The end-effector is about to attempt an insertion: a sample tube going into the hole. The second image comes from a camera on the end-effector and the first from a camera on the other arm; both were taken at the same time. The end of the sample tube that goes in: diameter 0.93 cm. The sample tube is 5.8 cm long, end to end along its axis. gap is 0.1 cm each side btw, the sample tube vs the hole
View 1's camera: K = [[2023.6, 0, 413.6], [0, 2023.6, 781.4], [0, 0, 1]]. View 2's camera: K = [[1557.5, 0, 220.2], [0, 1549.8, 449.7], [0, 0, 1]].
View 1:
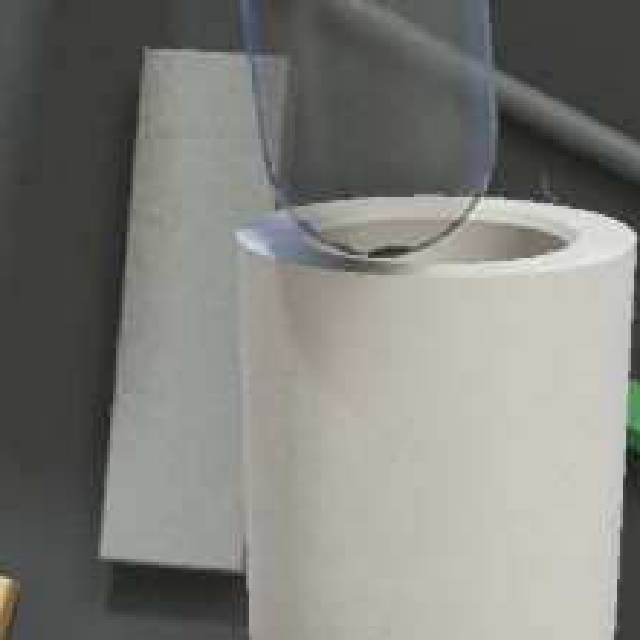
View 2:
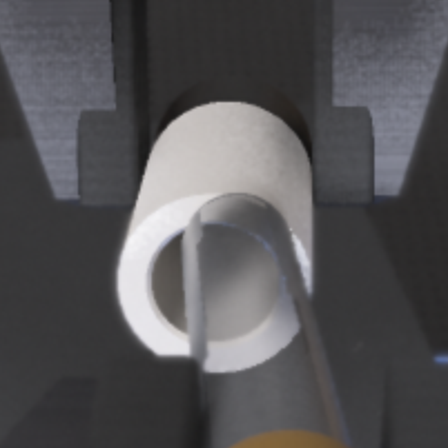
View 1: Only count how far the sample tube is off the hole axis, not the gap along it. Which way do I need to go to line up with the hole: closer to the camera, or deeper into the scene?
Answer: Deeper into the scene.

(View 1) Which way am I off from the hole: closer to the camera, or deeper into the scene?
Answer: Closer to the camera.

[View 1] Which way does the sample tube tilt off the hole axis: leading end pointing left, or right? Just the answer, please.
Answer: right

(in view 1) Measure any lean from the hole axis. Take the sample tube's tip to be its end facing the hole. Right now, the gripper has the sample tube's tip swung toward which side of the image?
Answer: Right

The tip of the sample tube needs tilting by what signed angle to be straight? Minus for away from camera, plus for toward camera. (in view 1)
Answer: +2°

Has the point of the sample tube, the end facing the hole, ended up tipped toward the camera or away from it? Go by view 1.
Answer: Away from it
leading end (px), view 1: [390, 252]
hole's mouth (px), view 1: [436, 233]
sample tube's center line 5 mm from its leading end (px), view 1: [377, 124]
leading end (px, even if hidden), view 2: [234, 231]
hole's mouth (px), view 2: [214, 286]
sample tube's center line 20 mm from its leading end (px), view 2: [249, 318]
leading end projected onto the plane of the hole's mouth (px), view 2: [234, 230]
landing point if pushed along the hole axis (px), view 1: [390, 258]

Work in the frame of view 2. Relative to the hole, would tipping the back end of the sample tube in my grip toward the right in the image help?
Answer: No

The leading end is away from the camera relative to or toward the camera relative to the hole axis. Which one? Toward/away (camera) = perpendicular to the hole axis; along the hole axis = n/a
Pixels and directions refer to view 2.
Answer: toward

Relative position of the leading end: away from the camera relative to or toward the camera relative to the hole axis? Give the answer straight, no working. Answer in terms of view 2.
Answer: toward
